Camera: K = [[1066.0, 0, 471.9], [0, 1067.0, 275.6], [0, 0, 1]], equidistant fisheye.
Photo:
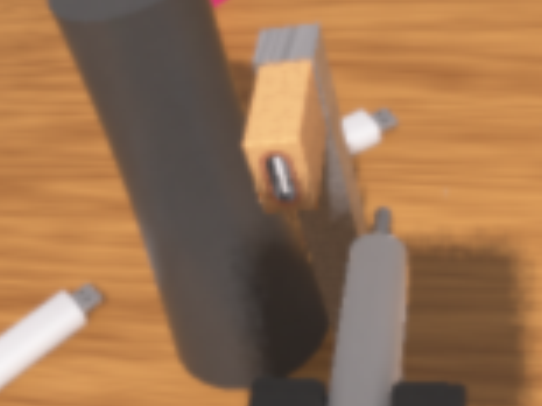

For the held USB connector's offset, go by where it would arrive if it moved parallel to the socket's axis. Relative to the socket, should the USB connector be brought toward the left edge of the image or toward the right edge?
It should be brought toward the left edge.
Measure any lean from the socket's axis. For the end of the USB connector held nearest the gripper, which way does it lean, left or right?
left
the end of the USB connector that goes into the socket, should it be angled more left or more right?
left
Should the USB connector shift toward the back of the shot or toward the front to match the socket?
Toward the front
